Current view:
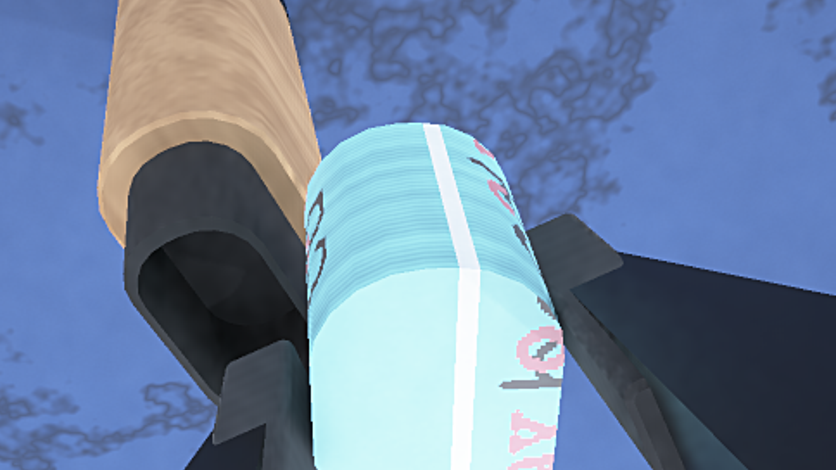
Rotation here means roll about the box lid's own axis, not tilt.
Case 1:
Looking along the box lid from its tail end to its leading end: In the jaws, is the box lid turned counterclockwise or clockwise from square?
Clockwise
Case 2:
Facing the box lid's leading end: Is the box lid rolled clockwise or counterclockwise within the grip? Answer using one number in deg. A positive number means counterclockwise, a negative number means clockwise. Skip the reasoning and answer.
21
